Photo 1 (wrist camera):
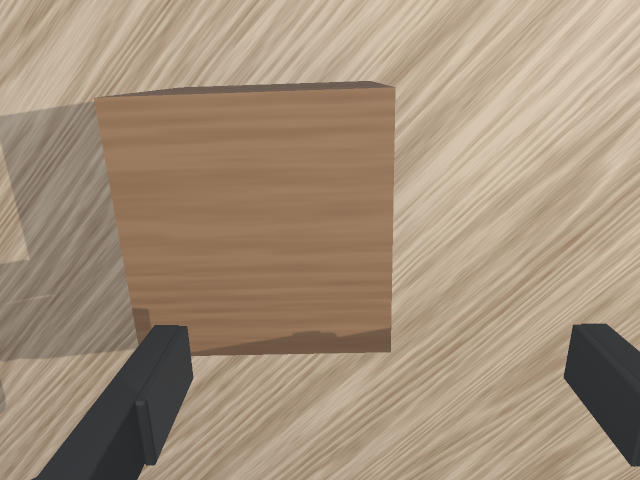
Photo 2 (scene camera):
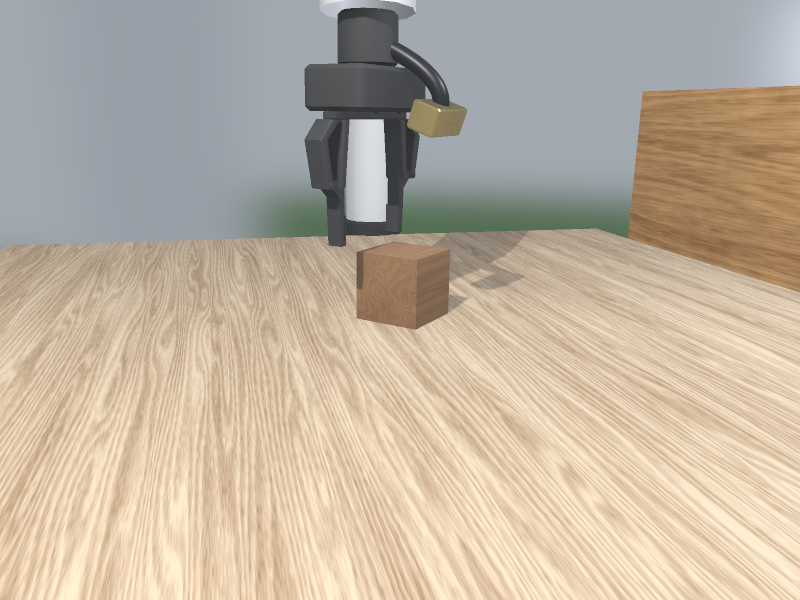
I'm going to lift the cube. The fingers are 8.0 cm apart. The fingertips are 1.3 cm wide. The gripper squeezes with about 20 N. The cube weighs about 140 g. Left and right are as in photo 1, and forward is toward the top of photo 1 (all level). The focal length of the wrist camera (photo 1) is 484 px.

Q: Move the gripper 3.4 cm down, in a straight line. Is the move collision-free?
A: No.

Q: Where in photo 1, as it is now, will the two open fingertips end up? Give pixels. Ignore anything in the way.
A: [223, 285] and [510, 284]

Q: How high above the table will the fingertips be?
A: 4.0 cm

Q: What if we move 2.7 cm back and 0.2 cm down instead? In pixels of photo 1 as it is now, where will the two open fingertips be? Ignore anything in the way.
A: [203, 444] and [543, 445]

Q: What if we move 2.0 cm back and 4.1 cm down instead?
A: [232, 333] and [493, 332]

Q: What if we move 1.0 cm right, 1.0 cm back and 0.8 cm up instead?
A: [233, 415] and [626, 415]
